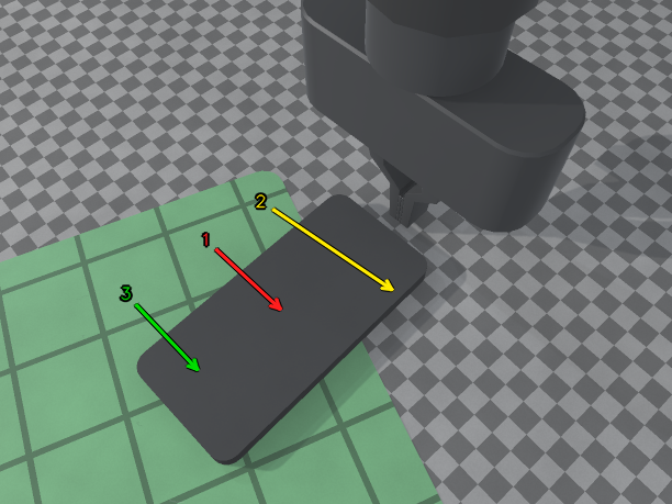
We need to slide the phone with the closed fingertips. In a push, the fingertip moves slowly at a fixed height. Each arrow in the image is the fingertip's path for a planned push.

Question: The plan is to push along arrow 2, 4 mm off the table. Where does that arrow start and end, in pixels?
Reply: From (273, 209) to (391, 289)

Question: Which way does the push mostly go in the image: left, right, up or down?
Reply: right

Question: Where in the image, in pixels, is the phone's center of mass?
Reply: (288, 316)

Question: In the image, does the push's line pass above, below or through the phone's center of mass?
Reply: Above it

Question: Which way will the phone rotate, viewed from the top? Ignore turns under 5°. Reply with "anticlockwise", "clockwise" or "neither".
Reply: clockwise
